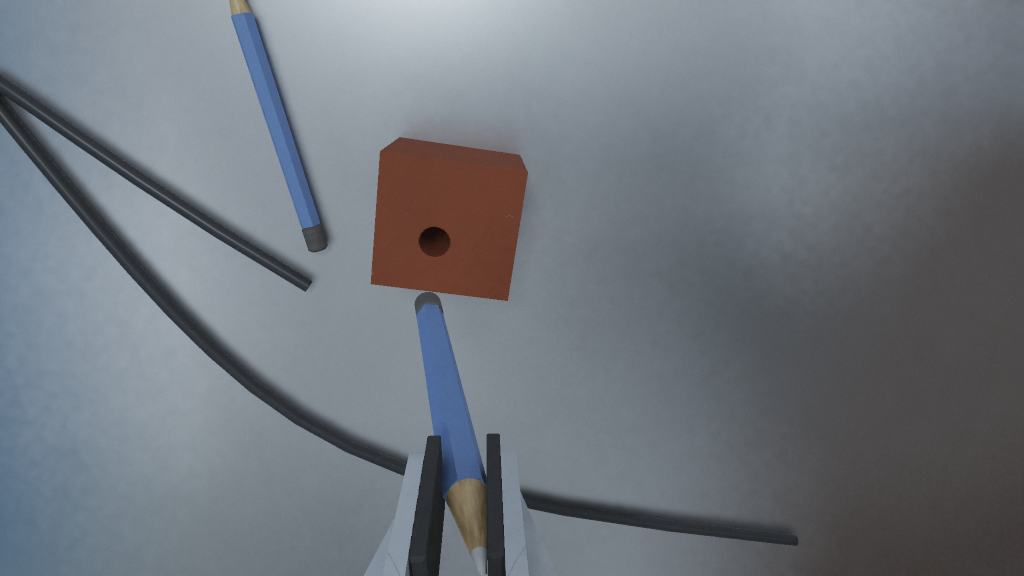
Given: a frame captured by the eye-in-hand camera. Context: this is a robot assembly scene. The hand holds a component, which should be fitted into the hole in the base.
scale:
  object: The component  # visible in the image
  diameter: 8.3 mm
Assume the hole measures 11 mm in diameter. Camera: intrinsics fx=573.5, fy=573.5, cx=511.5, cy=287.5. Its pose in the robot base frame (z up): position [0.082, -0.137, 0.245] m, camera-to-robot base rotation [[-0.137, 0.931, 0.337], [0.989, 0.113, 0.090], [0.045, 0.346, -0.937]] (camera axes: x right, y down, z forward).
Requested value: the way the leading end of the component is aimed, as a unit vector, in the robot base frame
[0.04, -0.16, -0.99]

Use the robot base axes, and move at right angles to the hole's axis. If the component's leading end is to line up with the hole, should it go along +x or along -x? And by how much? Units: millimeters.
-x, 12.8 mm

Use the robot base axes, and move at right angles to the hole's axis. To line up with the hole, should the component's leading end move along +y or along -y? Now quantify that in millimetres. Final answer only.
-y, 1.1 mm

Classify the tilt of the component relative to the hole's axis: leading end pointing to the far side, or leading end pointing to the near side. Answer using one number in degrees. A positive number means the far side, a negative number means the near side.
+3.5

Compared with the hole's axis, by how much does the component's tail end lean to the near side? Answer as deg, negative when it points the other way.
+3.5

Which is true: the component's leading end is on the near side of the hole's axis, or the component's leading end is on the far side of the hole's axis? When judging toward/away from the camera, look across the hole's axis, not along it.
far side

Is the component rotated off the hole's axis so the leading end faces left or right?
left

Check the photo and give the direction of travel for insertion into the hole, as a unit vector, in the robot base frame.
[0.00, 0.00, -1.00]
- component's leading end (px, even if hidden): (427, 303)
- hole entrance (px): (434, 242)
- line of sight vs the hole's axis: 16.4°
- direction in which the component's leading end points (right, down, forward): [-0.21, -0.33, 0.92]
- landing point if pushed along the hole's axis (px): (434, 276)
